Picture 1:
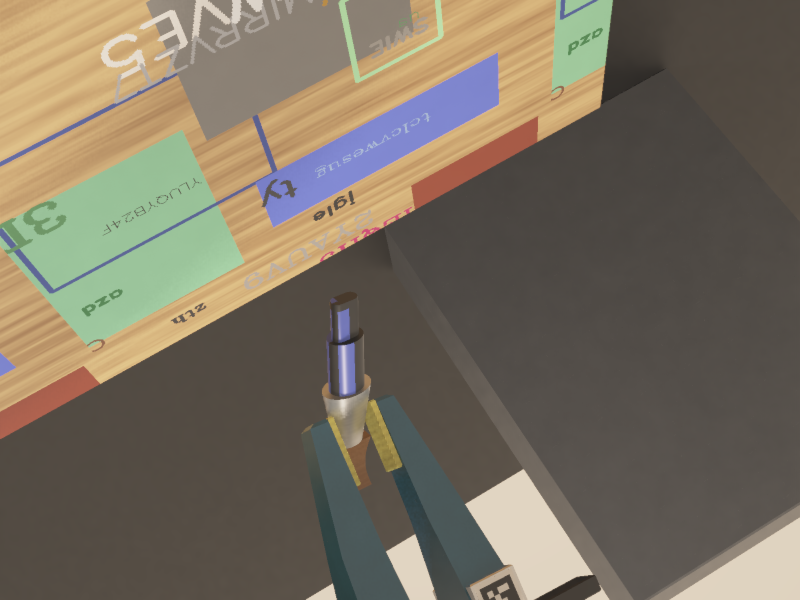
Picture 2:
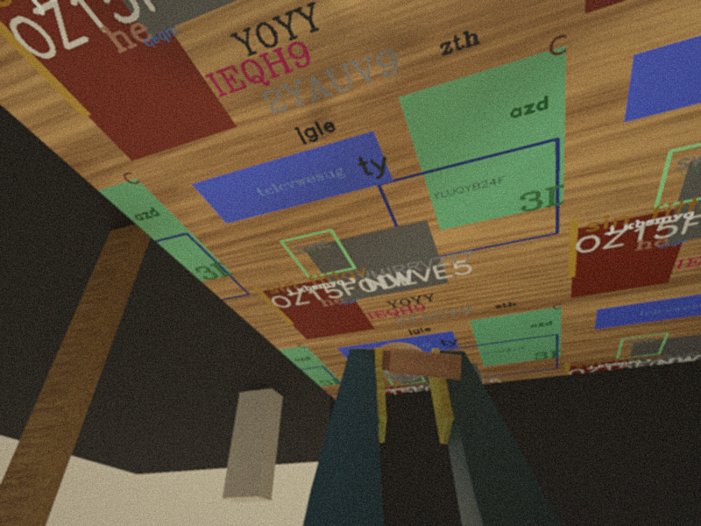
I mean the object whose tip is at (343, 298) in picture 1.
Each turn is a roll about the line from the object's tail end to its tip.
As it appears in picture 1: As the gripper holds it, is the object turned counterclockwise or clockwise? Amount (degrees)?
counterclockwise, 4 degrees
